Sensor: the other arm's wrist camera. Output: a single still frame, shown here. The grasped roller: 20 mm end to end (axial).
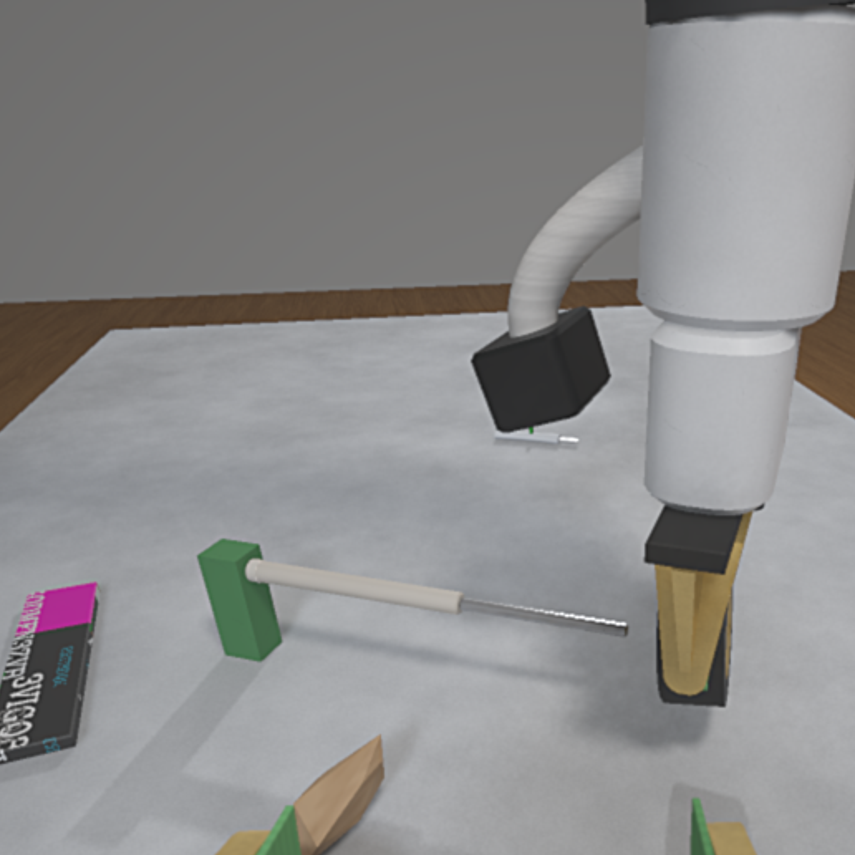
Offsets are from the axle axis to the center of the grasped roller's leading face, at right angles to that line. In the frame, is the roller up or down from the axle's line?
It's up from the line in the frame.

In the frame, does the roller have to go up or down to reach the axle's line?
It has to go down in the frame.

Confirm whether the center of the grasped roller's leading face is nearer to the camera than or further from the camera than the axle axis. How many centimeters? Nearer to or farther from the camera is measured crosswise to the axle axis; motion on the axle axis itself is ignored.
Unclear from this view: somewhere between 0.40 cm nearer and 0.90 cm further. I'd look again from closer, or from another side.

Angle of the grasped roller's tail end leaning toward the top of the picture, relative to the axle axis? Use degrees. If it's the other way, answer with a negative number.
6

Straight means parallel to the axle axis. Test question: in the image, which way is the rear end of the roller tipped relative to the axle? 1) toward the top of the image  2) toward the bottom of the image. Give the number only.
1
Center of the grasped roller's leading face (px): (666, 626)
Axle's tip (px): (628, 631)
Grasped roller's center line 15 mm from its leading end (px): (714, 628)
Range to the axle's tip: 25.7 cm
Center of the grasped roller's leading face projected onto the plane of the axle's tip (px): (629, 620)
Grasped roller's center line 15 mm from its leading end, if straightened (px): (713, 634)
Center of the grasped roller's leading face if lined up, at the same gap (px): (665, 637)
